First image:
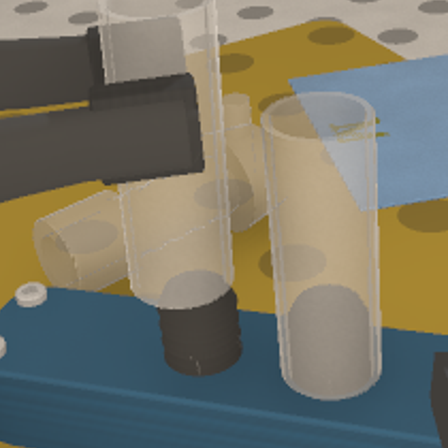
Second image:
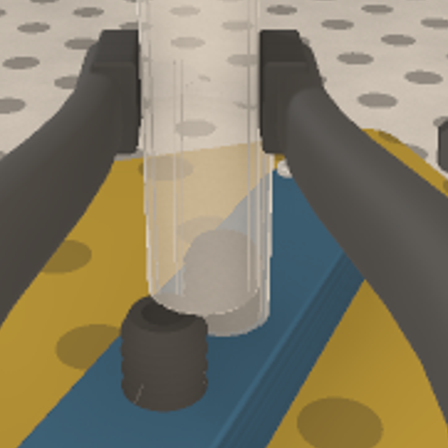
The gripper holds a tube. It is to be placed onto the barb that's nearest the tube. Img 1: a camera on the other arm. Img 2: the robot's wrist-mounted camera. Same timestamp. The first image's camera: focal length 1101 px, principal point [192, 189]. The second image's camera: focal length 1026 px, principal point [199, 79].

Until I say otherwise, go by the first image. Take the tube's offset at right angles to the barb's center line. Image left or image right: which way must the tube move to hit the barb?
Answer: Image right
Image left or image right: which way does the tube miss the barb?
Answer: Image left
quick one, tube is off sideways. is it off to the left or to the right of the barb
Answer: to the left
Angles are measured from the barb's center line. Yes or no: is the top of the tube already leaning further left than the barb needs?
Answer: no
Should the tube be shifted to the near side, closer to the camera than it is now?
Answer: No
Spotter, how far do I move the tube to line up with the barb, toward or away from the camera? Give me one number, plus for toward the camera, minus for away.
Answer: -6.8 mm
